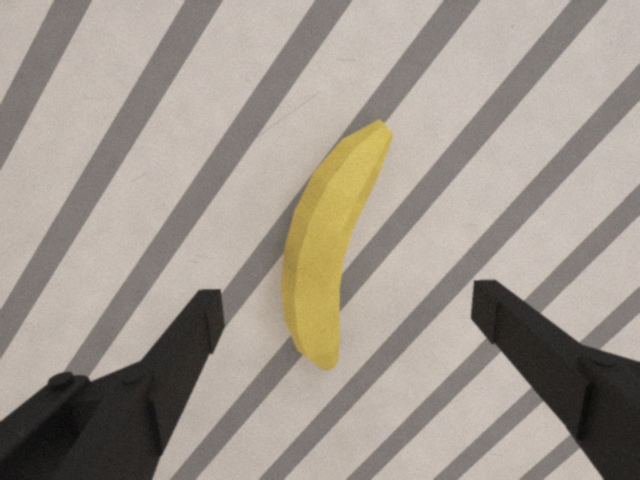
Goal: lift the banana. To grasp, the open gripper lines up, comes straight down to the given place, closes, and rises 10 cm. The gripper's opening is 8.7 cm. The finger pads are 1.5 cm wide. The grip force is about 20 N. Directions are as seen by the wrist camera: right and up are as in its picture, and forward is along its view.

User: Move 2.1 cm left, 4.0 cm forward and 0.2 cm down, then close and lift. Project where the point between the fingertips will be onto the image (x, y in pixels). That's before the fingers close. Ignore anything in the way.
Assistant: (295, 293)

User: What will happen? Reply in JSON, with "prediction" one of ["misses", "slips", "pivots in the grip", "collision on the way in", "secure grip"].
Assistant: {"prediction": "secure grip"}
